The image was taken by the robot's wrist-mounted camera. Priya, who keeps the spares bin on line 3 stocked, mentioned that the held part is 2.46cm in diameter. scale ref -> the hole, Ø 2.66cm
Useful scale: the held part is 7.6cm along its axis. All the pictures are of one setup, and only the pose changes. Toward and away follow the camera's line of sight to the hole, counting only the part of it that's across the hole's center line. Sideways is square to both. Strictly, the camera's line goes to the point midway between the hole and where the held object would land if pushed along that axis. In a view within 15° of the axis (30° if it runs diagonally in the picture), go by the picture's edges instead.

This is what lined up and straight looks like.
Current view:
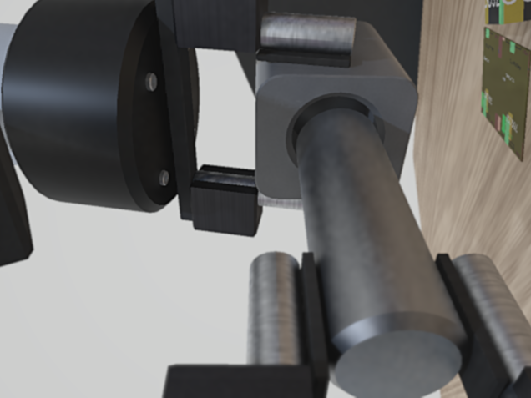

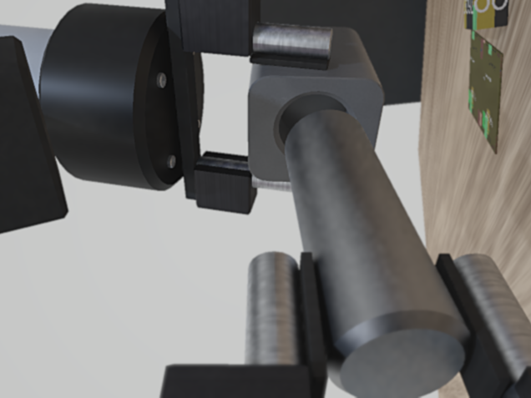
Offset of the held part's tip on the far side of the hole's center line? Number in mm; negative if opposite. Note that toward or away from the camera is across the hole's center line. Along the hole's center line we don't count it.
-9.5
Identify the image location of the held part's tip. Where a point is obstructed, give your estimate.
(324,144)

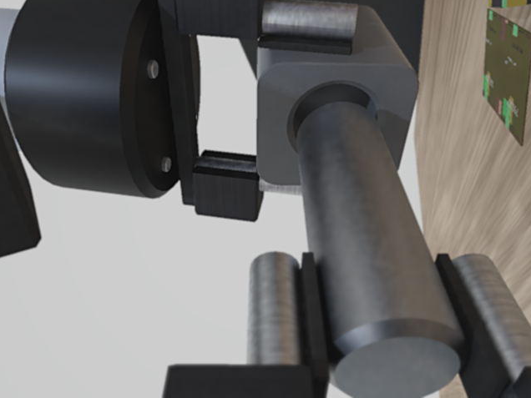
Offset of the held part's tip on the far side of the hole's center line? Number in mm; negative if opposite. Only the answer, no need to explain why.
-0.1
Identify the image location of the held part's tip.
(337,136)

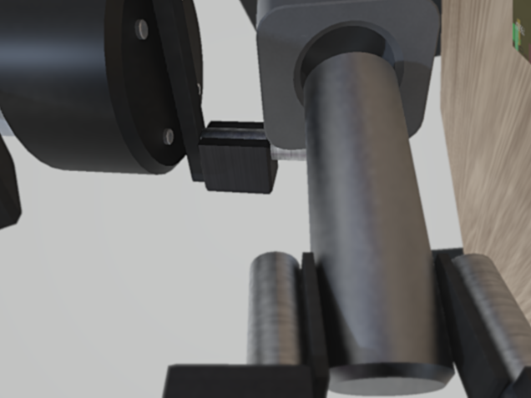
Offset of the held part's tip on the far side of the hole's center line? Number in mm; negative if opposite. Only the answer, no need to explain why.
-0.2
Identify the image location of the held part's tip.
(348,83)

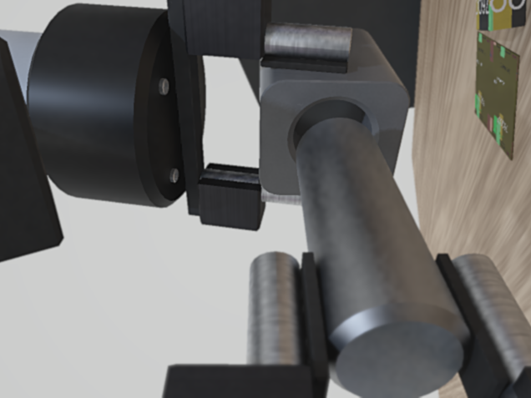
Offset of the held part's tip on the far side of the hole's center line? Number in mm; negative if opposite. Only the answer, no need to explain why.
-2.5
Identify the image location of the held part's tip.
(335,152)

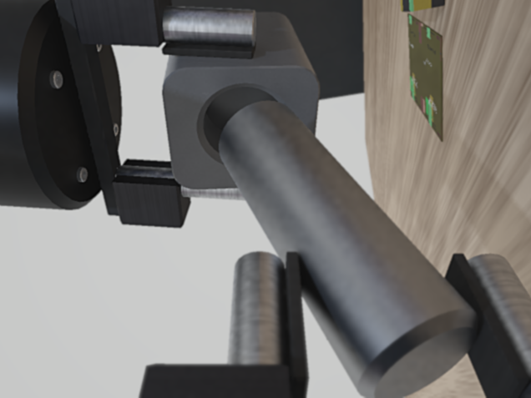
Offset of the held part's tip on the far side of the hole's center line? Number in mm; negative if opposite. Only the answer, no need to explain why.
-4.3
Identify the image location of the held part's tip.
(257,136)
